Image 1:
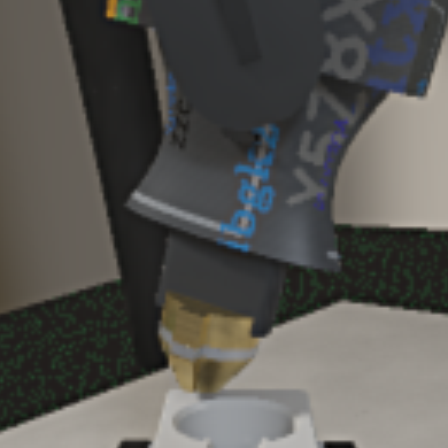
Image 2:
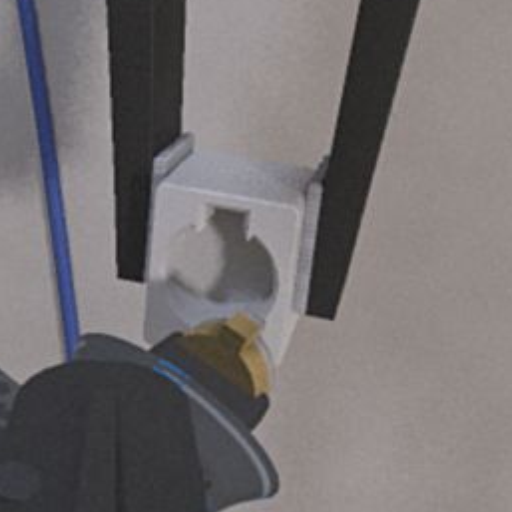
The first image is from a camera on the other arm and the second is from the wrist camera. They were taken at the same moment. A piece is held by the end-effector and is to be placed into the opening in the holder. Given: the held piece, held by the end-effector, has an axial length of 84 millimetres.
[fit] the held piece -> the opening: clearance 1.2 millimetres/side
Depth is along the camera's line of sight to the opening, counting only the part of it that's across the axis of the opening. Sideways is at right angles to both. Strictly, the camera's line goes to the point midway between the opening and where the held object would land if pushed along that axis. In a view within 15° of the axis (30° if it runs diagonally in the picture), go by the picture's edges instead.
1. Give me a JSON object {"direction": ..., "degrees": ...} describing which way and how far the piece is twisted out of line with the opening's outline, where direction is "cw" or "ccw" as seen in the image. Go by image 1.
{"direction": "cw", "degrees": 20}

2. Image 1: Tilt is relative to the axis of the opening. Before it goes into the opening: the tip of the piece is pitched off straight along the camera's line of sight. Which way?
Away from the lens

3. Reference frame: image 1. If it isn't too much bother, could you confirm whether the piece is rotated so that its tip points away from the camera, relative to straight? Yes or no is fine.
Yes

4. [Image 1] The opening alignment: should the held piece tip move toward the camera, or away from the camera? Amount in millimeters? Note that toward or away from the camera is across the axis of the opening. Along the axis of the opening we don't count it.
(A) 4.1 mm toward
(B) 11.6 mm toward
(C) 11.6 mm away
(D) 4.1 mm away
B
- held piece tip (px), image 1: (198, 383)
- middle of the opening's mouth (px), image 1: (236, 419)
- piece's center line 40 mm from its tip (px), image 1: (250, 148)
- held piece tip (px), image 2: (246, 350)
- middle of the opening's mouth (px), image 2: (217, 278)
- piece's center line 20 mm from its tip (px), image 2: (192, 396)
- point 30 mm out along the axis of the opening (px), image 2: (169, 354)
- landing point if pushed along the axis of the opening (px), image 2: (249, 344)
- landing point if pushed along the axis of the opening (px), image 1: (199, 396)

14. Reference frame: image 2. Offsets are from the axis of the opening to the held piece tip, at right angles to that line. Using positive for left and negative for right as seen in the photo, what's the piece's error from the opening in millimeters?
-10.4 mm

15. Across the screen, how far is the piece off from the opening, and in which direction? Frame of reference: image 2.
10.4 mm to the right
